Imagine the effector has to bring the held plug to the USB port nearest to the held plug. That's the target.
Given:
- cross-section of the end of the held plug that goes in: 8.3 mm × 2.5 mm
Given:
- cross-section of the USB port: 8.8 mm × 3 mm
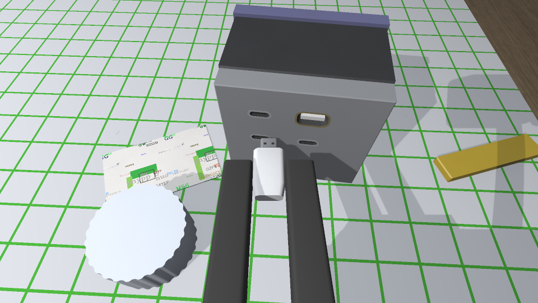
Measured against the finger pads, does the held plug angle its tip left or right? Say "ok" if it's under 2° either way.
ok
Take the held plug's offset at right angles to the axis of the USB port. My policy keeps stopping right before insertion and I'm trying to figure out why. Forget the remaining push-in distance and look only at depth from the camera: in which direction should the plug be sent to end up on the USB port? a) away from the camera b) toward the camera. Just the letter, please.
a
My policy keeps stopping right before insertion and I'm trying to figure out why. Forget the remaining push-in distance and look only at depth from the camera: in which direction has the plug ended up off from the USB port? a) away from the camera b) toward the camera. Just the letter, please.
b
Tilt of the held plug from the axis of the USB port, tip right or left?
left
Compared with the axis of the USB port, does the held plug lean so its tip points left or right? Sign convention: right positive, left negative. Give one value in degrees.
-8
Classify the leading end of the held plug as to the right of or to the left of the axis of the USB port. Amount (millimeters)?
right, 4.3 mm
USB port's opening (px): (260, 137)
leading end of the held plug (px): (269, 139)
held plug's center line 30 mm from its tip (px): (269, 196)
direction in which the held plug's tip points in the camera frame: [0.00, -0.84, 0.54]
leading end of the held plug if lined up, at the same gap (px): (259, 140)
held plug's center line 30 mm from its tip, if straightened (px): (259, 196)
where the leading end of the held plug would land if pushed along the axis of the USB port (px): (269, 136)
